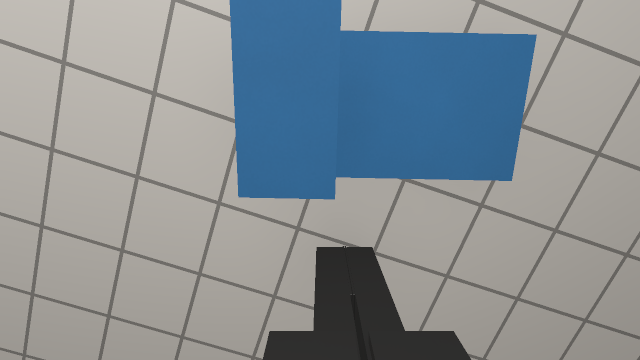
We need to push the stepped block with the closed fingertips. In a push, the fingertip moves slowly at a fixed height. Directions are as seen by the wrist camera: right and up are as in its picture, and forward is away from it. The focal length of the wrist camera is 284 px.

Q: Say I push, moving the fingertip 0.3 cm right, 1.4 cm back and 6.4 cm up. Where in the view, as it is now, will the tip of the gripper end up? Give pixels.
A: [354, 115]

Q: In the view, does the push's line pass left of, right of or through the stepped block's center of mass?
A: Through it

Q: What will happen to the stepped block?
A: It slides along with almost no turn.
